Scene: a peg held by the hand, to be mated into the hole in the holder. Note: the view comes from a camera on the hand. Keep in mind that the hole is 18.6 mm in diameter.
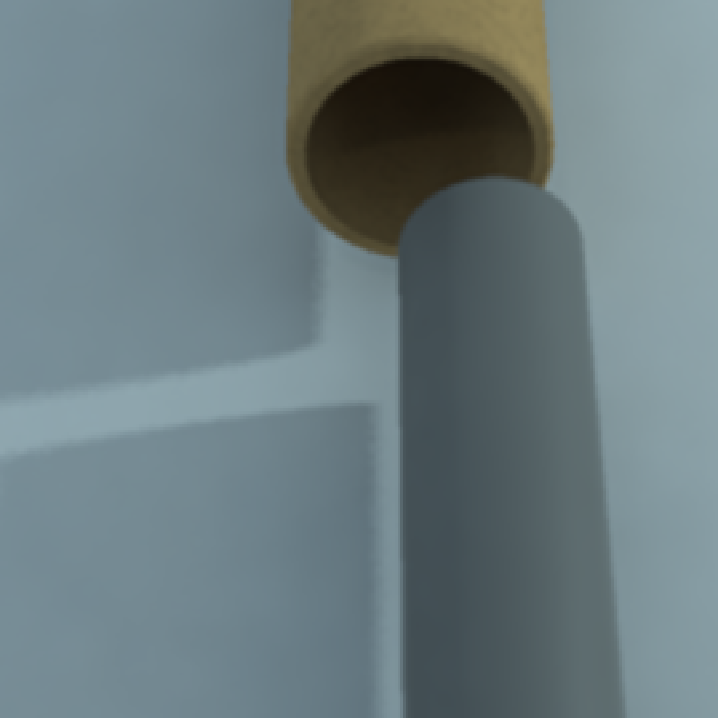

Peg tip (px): (490, 253)
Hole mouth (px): (420, 157)
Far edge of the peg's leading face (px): (491, 323)
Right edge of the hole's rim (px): (535, 151)
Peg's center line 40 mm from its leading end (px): (510, 653)
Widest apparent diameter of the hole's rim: 230 px
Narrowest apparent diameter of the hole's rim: 190 px
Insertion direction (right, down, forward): [-0.01, -0.83, 0.55]
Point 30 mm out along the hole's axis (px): (425, 428)
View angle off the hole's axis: 38.1 deg
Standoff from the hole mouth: 8 mm
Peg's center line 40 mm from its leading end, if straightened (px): (510, 651)
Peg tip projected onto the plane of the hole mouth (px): (487, 190)
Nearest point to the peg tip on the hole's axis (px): (421, 221)

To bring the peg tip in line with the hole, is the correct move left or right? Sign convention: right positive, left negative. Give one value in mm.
-5

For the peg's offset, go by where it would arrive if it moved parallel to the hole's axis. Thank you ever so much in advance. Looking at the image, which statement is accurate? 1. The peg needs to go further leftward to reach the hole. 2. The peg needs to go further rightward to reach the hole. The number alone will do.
1

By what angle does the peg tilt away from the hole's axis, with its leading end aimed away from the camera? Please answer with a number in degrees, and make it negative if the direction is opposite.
-0.2

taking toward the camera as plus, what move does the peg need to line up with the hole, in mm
+4 mm

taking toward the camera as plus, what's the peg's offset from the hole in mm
-4 mm
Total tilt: 0.2 deg
